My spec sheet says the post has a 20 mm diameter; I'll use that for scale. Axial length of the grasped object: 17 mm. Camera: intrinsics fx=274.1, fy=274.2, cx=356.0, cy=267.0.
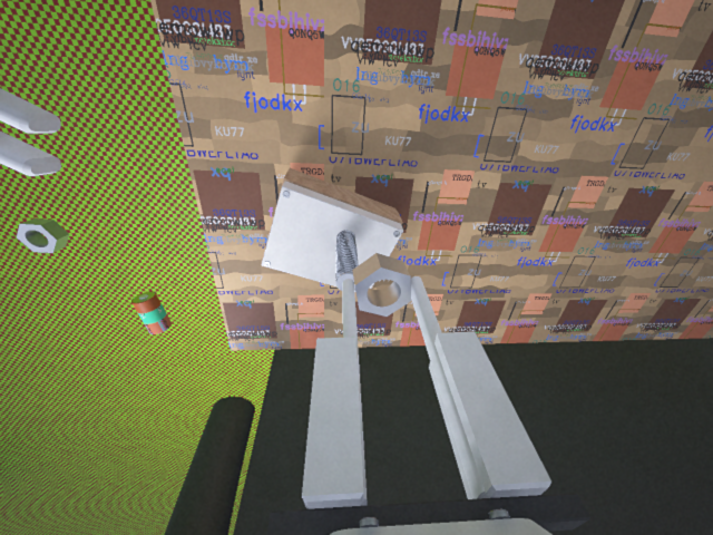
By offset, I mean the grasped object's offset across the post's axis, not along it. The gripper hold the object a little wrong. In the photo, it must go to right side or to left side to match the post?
Left side
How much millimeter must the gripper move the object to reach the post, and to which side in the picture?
22.6 mm to the left
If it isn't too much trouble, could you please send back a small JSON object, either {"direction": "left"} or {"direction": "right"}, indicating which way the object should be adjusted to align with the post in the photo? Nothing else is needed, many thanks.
{"direction": "left"}
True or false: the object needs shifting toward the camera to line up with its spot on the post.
False
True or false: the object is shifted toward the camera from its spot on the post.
True
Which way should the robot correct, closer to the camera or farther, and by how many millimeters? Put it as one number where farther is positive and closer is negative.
+27.2 mm
